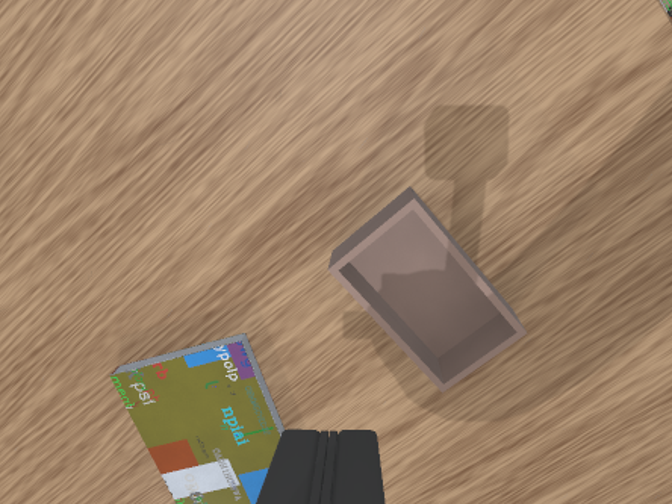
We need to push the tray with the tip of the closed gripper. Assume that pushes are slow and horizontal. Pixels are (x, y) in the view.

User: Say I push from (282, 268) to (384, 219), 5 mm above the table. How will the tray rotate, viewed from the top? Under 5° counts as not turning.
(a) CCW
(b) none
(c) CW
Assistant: c
